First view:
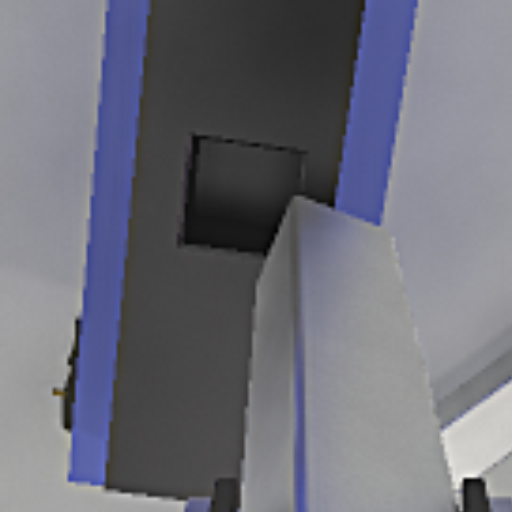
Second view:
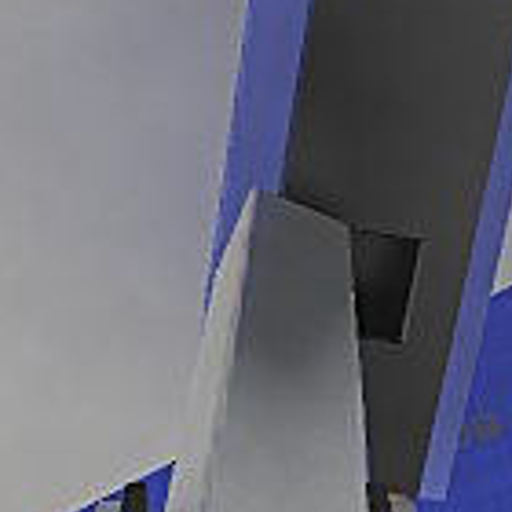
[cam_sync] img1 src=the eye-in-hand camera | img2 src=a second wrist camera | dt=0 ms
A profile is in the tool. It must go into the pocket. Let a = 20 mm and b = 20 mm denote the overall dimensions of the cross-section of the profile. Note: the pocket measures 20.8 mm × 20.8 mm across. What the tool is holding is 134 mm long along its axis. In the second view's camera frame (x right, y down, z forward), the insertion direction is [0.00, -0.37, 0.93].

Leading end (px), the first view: (323, 261)
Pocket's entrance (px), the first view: (241, 200)
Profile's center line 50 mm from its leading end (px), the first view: (331, 359)
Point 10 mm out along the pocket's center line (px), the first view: (237, 214)
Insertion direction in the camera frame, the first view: [0.00, -0.37, 0.93]
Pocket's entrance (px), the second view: (359, 285)
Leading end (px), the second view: (281, 252)
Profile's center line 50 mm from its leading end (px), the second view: (274, 350)
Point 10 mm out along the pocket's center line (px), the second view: (363, 301)
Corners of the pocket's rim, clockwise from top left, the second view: (316, 227), (421, 242), (401, 341), (299, 326)
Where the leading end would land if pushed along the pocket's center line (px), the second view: (280, 239)
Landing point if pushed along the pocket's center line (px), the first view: (324, 247)
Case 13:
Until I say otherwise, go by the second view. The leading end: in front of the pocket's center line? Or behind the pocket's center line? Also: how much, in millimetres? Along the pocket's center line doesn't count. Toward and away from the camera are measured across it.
In front, 12 mm
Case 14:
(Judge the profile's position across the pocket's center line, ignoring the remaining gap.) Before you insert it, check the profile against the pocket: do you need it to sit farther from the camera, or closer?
Farther
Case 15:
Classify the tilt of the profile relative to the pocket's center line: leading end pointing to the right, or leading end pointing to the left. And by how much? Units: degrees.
Right, 2 degrees
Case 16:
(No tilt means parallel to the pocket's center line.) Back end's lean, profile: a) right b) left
b
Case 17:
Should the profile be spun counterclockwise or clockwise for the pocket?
Counterclockwise
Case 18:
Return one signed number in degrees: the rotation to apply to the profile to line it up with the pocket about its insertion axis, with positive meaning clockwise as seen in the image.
-14
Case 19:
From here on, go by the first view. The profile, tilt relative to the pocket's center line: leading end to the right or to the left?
Left
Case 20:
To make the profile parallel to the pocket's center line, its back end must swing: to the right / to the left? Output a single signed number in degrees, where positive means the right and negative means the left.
-2
